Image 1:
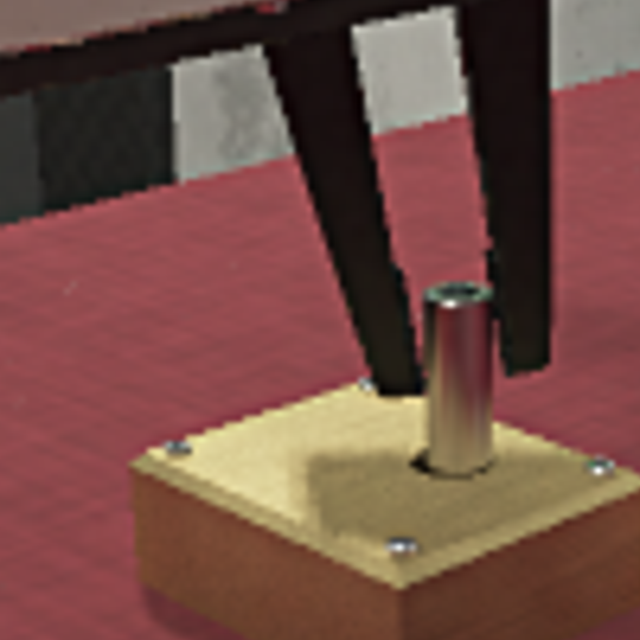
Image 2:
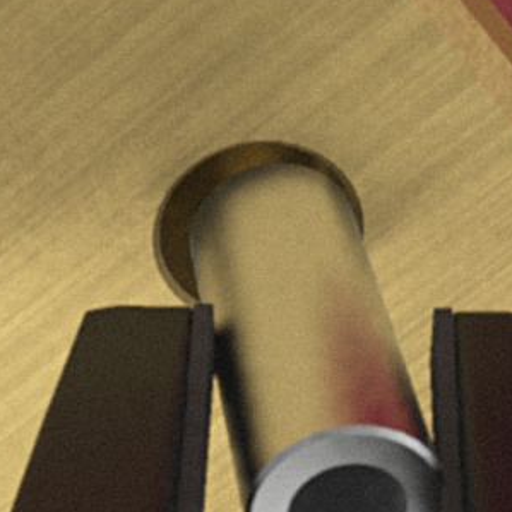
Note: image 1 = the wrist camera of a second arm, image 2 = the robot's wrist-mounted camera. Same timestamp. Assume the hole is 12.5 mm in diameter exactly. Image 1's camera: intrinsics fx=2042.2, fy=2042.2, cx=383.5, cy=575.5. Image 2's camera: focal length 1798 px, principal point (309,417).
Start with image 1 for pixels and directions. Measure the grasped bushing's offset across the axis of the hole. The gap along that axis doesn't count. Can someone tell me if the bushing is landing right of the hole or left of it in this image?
It's landing right of it.
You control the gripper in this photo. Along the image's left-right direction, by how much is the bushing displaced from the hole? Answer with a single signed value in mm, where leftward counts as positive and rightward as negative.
-0.9 mm
